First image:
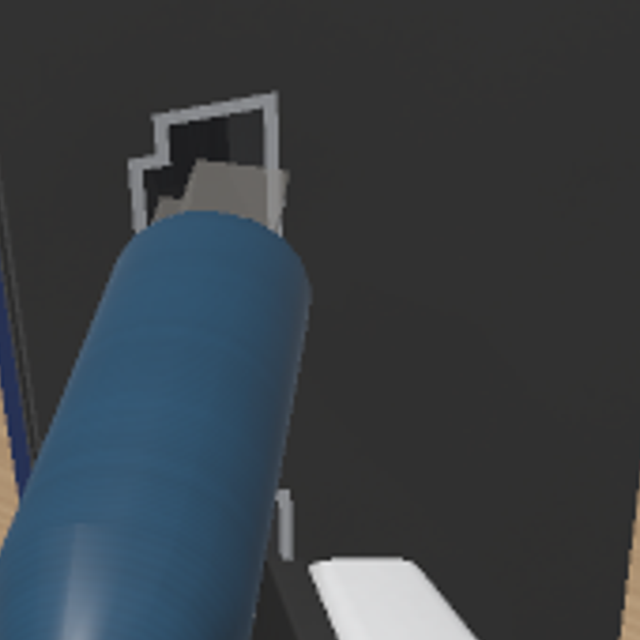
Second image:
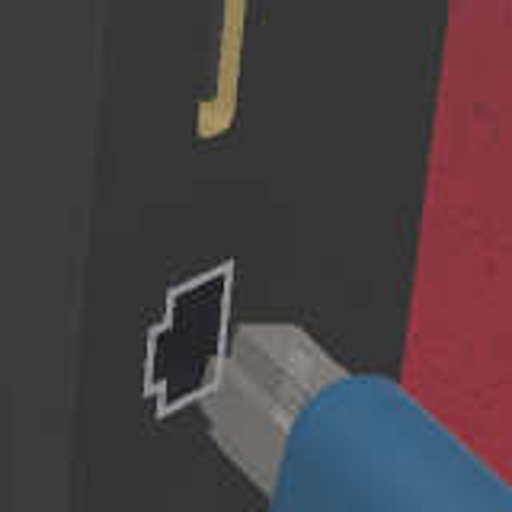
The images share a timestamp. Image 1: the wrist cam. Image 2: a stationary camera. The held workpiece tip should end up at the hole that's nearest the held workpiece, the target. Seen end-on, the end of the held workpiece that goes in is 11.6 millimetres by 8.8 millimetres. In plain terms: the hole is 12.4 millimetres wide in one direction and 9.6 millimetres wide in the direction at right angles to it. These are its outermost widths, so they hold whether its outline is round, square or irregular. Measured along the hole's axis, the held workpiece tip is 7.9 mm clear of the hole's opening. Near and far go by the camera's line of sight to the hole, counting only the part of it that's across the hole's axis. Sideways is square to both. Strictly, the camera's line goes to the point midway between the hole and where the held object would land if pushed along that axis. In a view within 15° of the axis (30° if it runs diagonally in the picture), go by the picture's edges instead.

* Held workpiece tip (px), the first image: [231, 235]
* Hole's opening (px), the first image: [219, 189]
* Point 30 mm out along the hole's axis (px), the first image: [316, 385]
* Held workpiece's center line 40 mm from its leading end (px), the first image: [140, 555]
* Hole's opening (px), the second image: [194, 339]
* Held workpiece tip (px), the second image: [251, 378]
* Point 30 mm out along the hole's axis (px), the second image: [444, 485]
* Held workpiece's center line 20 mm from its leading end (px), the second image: [366, 492]
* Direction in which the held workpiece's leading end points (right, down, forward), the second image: [-0.40, -0.30, 0.87]
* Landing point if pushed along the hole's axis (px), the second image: [189, 342]
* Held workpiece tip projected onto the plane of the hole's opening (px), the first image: [210, 192]
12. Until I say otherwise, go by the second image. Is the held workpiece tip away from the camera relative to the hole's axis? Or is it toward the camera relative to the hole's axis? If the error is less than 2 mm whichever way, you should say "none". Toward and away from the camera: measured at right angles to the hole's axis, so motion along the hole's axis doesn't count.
none
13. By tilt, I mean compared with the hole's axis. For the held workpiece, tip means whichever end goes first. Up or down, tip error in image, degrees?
Up 10°
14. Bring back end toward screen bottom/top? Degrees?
Toward screen top, 10°
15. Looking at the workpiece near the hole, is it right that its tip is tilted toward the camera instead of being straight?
No
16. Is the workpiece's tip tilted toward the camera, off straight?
No.
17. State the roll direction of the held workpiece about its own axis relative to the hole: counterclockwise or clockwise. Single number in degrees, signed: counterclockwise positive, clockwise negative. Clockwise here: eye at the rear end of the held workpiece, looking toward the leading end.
-11
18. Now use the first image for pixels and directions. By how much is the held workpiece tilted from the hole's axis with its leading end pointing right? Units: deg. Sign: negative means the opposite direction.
+17
